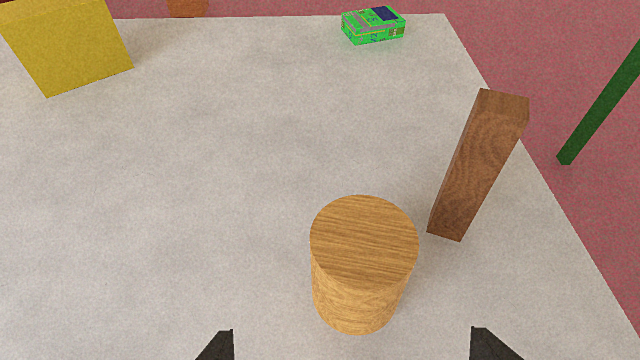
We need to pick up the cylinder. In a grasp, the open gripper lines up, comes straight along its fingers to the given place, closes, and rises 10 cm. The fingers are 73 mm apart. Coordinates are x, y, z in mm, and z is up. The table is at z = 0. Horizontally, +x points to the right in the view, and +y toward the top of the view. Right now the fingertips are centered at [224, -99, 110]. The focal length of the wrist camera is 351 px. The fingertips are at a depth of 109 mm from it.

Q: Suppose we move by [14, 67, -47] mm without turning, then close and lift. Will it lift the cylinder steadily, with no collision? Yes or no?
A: Yes
